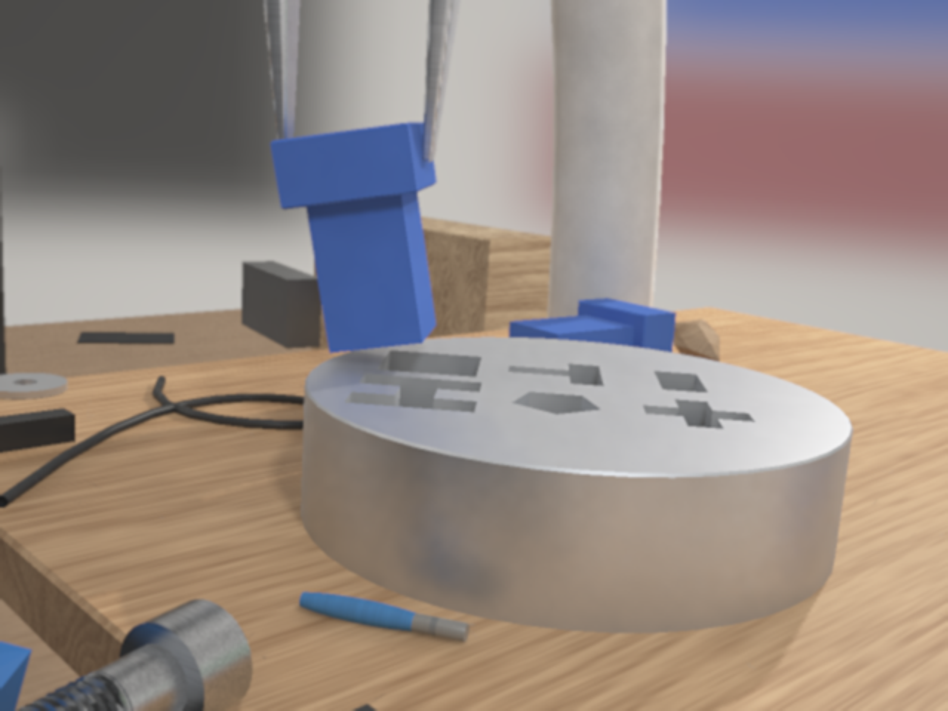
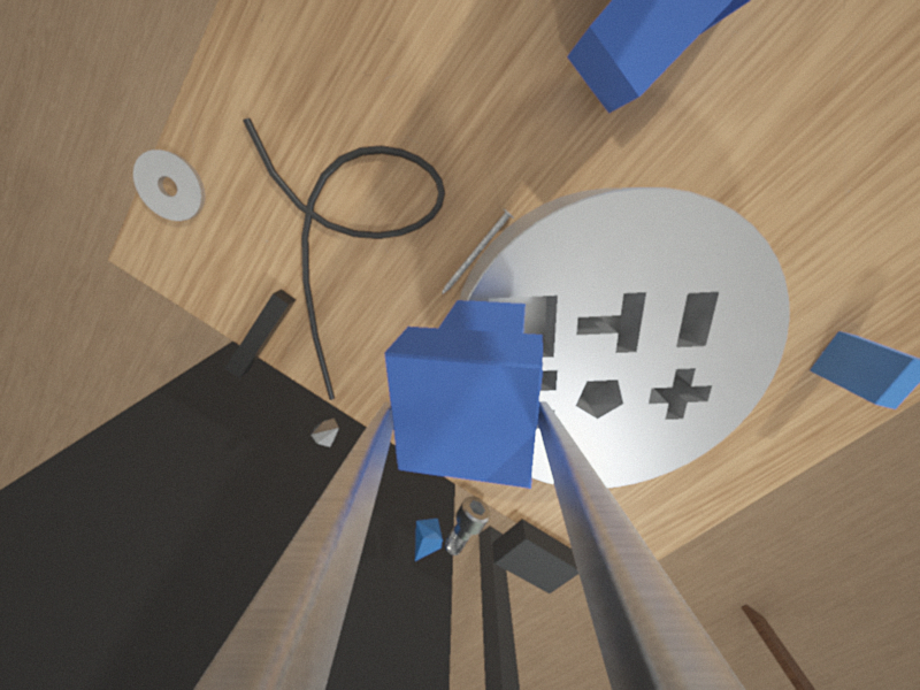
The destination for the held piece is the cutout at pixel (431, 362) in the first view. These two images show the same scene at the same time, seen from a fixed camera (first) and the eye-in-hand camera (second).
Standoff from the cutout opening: 9 mm
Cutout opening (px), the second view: (522, 329)
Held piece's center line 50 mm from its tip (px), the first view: (368, 230)
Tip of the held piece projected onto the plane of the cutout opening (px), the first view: (383, 358)
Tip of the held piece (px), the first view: (384, 338)
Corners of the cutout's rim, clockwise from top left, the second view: (488, 298), (557, 295), (554, 357), (490, 360)
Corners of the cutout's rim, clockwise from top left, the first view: (390, 350), (481, 356), (476, 377), (376, 369)
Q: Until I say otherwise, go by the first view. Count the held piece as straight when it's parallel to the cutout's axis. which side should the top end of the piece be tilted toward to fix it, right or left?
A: right
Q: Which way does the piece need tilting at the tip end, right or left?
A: Left
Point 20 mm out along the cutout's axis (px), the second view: (527, 340)
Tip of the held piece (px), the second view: (489, 333)
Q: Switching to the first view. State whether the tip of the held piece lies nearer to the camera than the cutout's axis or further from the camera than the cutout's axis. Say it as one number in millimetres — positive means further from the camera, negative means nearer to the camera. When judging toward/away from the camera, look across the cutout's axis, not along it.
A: 4
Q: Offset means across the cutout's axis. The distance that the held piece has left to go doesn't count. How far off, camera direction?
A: 4 mm too far from the camera.
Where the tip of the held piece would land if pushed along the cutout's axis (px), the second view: (489, 328)
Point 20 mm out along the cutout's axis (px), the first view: (433, 320)
